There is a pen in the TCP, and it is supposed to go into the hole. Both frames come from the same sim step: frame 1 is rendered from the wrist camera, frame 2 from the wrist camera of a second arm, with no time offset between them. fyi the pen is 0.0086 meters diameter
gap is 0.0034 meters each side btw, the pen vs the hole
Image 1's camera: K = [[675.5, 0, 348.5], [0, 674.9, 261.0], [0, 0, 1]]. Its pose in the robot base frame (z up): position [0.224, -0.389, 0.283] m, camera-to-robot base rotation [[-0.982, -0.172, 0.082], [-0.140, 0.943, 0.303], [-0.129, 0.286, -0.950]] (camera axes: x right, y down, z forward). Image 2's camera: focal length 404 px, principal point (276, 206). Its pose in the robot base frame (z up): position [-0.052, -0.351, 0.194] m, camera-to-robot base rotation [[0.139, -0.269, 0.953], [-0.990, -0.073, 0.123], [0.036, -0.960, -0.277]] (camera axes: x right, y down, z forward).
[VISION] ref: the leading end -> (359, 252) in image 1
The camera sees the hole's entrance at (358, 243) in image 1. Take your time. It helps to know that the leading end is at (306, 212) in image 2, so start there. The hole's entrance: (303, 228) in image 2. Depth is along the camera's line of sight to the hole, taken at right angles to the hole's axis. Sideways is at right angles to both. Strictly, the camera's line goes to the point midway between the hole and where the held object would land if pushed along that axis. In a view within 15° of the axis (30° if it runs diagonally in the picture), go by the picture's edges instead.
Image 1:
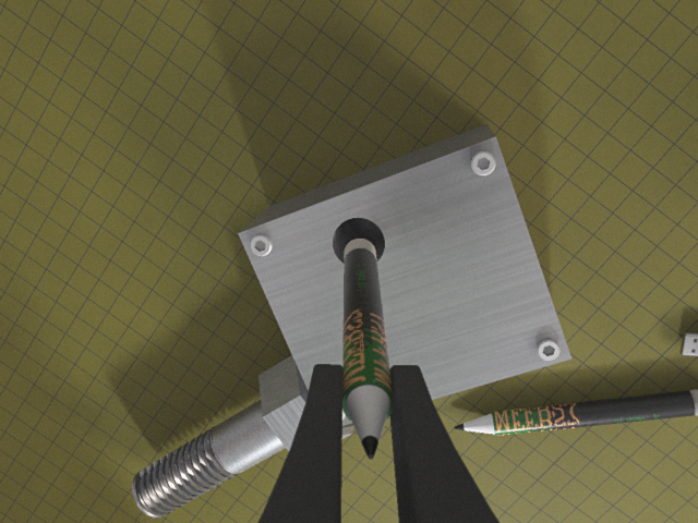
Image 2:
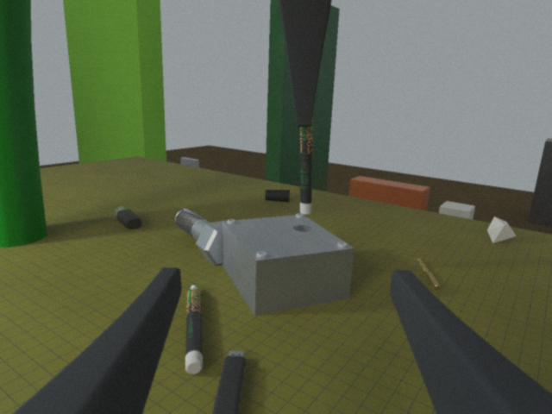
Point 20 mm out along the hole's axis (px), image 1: (349, 263)
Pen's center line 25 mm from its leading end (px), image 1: (361, 287)
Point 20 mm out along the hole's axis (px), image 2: (304, 203)
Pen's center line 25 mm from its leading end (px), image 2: (306, 181)
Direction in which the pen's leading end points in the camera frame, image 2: [0.02, 0.92, 0.40]
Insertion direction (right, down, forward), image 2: [-0.04, 0.96, 0.28]
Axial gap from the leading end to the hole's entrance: 12.9 mm
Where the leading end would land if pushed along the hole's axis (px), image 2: (305, 229)
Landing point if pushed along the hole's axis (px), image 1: (364, 240)
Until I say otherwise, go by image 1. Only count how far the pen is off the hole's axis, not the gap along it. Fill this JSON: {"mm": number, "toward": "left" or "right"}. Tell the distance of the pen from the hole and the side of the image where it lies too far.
{"mm": 1.3, "toward": "right"}
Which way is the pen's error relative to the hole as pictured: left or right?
Right
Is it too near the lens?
Yes
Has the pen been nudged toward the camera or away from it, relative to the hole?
Toward it
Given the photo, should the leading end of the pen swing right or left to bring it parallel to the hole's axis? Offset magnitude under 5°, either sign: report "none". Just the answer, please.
Right
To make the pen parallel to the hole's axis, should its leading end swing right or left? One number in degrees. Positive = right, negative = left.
8
